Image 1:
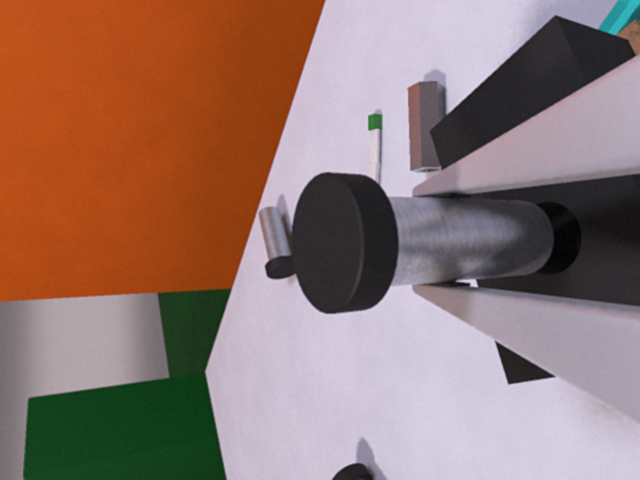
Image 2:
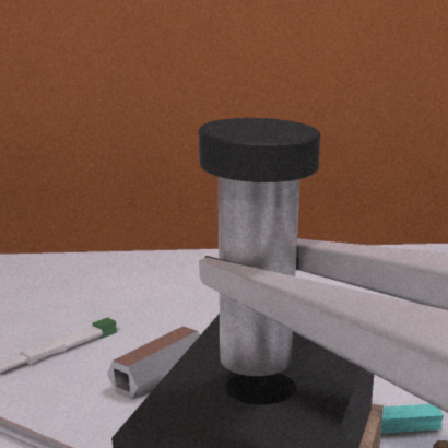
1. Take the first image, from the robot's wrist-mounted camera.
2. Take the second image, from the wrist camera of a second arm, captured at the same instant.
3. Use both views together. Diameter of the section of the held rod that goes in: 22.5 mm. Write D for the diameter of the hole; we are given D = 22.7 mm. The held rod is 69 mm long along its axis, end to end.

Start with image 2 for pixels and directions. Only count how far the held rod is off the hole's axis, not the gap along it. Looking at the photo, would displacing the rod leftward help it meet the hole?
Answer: No

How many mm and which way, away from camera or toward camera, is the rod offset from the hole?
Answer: 2 mm away from the camera.

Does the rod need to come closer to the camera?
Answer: Yes.

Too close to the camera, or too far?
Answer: Too far.

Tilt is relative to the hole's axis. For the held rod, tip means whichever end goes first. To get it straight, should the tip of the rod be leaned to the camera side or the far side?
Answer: Lean it 2° to the camera side.
